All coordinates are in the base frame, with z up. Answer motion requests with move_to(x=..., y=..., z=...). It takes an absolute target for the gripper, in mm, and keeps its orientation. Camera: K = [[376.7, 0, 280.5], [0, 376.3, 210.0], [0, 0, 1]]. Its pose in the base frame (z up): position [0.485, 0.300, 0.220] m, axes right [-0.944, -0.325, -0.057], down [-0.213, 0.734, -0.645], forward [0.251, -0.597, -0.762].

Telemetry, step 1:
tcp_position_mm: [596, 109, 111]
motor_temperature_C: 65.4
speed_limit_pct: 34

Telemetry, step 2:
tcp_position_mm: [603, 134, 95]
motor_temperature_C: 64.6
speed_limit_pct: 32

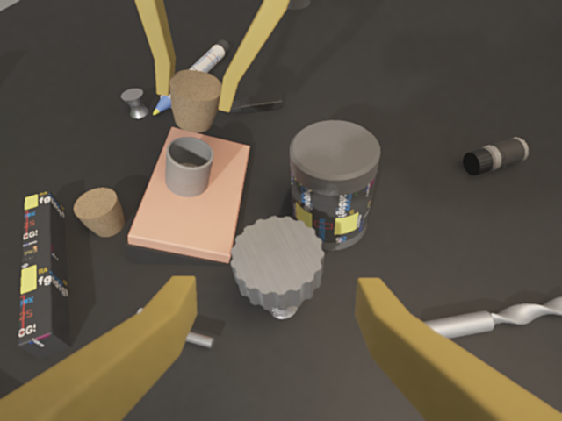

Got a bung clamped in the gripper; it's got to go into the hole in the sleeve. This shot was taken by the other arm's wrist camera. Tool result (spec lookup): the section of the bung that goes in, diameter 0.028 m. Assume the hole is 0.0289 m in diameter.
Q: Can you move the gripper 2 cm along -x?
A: move_to(x=583, y=134, z=95)
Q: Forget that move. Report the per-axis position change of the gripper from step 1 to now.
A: [7, 25, -16]
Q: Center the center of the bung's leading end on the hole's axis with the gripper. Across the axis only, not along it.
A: move_to(x=604, y=132, z=95)
